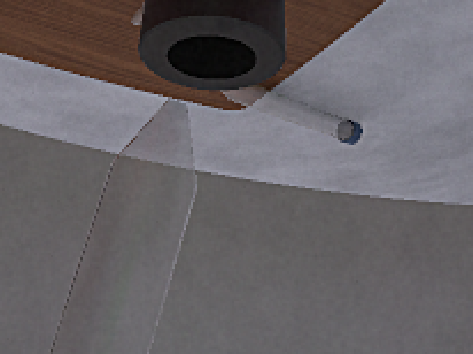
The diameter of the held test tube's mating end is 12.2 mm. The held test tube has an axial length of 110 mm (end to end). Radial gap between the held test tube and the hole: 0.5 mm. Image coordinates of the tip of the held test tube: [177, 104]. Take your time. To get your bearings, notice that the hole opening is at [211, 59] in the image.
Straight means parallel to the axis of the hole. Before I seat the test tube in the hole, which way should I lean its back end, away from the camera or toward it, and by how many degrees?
Toward the camera, by 6 degrees.
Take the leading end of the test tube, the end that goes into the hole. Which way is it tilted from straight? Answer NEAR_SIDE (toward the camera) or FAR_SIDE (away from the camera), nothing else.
NEAR_SIDE
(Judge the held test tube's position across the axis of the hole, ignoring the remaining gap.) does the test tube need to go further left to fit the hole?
no
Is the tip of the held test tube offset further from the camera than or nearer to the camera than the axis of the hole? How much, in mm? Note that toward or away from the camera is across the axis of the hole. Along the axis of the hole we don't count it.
Further, 1.8 mm
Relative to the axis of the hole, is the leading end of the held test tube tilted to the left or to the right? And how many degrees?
Right, 13 degrees
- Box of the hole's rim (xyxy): [166, 35, 256, 79]
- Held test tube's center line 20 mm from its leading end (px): [135, 236]
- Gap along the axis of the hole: 6.9 mm
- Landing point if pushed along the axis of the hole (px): [180, 62]
